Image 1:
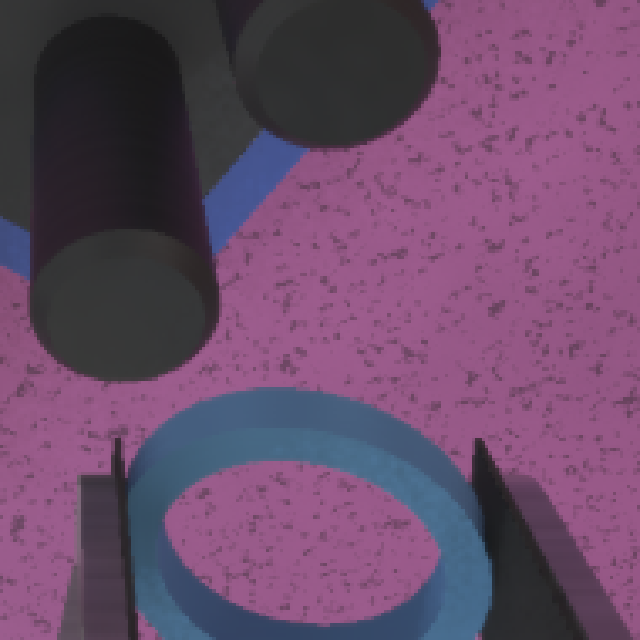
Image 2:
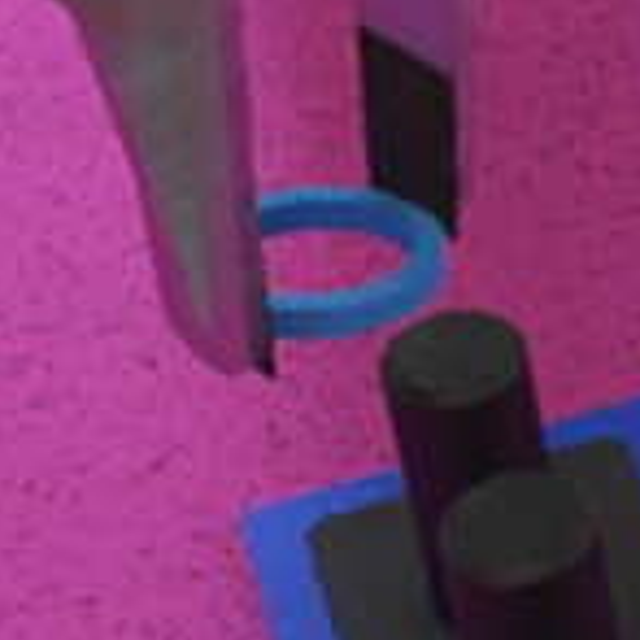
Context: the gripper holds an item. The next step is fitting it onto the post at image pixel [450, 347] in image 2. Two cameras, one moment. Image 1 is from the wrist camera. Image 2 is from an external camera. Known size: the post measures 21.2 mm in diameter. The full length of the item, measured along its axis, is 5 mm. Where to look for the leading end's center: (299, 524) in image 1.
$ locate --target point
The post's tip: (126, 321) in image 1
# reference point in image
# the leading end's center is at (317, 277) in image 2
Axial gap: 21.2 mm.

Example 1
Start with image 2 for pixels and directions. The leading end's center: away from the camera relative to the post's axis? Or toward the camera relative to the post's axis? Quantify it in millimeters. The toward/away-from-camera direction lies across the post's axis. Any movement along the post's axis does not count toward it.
toward, 5.3 mm

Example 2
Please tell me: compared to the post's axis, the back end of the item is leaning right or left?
right

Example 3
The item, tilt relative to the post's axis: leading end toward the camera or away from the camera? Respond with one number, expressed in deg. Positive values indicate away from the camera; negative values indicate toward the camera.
-8

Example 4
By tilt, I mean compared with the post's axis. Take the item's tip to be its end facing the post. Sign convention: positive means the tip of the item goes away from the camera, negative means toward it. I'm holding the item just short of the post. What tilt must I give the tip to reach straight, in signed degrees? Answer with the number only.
8
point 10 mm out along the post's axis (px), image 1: (131, 392)
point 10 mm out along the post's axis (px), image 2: (439, 292)
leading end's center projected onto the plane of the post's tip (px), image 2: (346, 396)
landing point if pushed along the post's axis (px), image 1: (264, 358)
